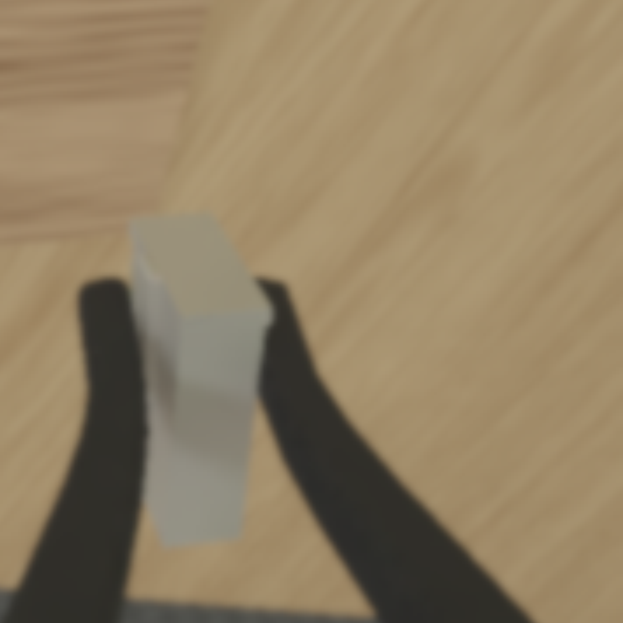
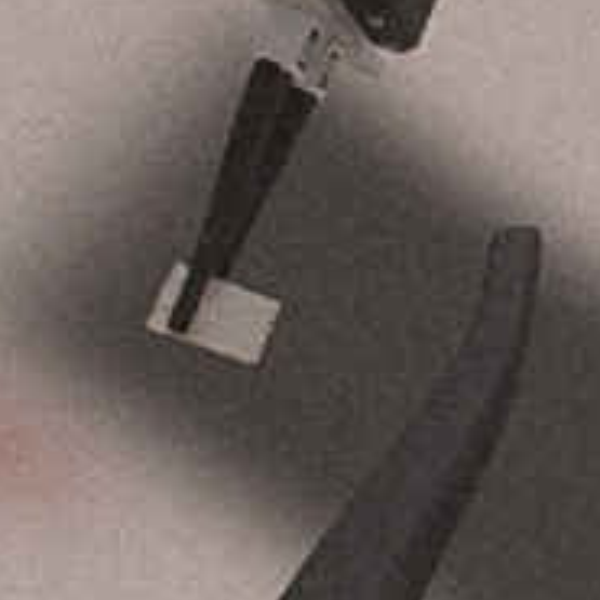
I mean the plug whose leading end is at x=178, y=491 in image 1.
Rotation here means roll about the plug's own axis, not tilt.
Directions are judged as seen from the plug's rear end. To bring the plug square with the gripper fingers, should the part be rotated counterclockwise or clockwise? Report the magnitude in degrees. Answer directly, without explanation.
Clockwise, 9.0 deg
